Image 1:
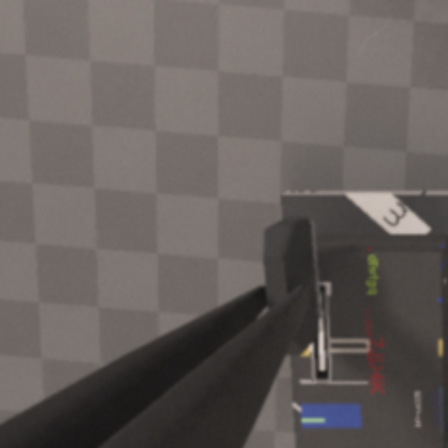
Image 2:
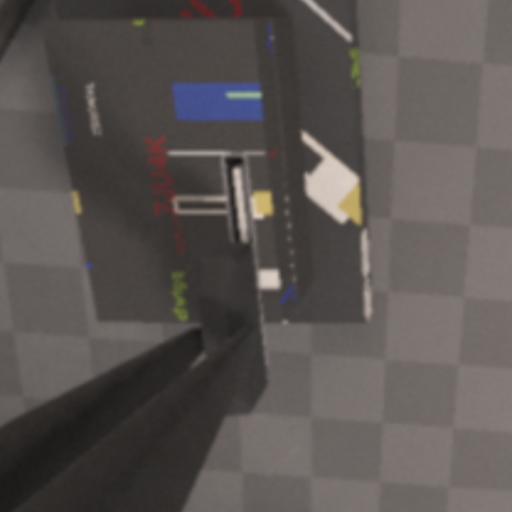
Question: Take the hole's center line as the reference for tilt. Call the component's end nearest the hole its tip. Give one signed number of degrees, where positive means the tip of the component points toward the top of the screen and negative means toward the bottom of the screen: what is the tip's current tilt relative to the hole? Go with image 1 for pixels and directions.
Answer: 3.1
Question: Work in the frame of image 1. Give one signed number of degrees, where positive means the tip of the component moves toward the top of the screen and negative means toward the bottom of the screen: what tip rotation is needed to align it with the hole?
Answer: -3.1
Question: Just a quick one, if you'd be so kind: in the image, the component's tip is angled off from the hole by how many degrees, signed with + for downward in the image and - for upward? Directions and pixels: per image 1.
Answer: -3.1°
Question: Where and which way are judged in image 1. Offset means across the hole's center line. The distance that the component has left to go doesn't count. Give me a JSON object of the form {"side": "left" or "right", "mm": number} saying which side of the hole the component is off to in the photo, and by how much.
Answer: {"side": "left", "mm": 1.2}
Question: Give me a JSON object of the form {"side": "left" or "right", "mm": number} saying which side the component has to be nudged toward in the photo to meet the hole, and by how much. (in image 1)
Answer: {"side": "right", "mm": 1.2}
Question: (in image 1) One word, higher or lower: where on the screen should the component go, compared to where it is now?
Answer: lower
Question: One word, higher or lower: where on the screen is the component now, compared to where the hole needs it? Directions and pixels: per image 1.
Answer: higher
